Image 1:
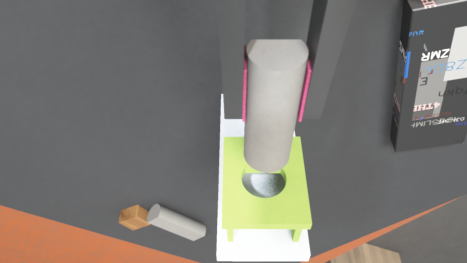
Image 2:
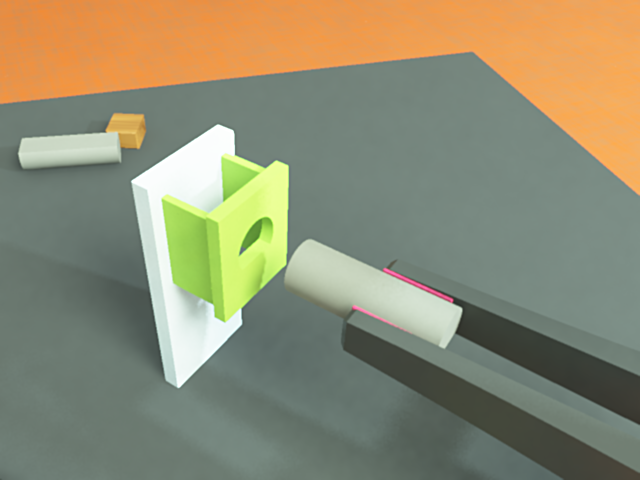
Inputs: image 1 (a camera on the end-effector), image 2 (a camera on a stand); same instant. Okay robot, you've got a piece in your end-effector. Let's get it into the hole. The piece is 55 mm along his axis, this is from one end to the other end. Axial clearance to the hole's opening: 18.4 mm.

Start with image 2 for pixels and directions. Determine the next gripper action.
It's lined up and straight, so push it straight in.
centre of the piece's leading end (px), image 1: (266, 153)
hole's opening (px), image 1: (263, 178)
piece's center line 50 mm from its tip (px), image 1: (276, 61)
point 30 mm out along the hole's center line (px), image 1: (268, 137)
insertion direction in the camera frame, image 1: [0.00, 0.64, 0.77]
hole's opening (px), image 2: (256, 243)
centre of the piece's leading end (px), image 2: (300, 265)
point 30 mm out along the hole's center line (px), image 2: (329, 278)
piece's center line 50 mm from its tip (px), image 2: (434, 329)
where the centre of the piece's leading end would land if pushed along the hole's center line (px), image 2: (256, 244)
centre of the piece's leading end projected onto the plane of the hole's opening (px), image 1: (263, 177)
